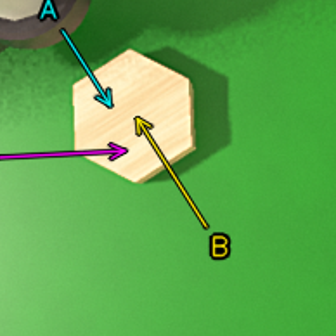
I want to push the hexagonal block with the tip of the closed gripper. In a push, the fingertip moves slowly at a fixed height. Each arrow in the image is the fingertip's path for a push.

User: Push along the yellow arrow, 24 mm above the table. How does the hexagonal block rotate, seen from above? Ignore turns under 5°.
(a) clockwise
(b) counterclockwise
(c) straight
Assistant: c
